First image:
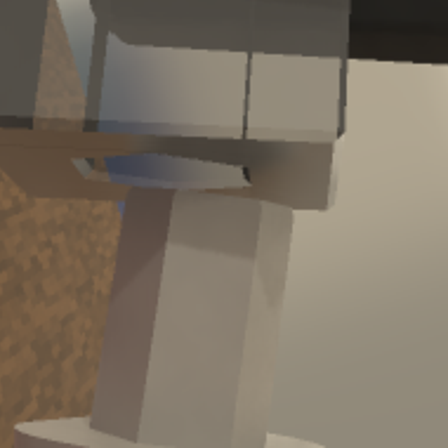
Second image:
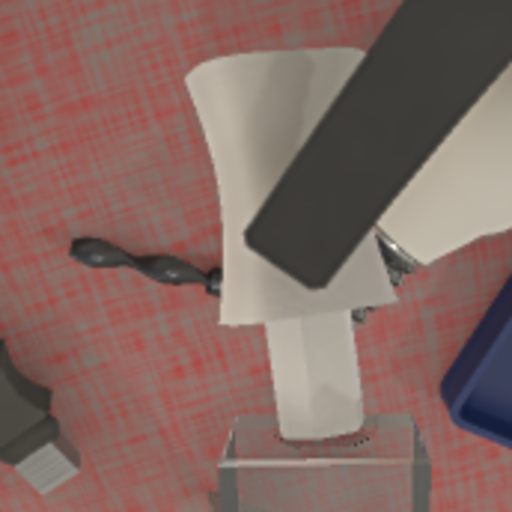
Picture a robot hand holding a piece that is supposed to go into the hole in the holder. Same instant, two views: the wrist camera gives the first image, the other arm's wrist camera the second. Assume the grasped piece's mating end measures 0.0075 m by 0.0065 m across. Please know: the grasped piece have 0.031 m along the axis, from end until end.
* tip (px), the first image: [211, 197]
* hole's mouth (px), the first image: [163, 173]
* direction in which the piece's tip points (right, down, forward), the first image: [0.12, -0.95, 0.28]
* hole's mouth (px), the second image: [324, 434]
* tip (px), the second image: [323, 430]
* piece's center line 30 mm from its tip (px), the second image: [275, 73]
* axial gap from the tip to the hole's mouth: 0.9 mm
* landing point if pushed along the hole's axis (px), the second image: [324, 441]
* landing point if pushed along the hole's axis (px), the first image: [213, 175]

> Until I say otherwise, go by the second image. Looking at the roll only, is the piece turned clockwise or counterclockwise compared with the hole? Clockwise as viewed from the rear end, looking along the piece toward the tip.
counterclockwise

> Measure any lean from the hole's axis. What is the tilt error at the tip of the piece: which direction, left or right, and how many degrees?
Right, 7°

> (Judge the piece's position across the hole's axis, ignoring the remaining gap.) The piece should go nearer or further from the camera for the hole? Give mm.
Further, 2.2 mm.

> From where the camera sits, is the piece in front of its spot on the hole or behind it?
in front

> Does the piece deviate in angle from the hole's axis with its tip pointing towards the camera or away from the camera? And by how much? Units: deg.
towards, 4 degrees

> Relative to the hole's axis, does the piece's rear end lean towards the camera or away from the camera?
away

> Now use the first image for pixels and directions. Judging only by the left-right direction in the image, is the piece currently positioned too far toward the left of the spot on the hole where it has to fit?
No

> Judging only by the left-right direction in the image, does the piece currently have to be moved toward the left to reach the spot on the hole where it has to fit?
Yes

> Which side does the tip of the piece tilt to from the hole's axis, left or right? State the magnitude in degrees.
right, 4 degrees

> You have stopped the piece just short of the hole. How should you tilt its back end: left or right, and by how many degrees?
Right, 4°
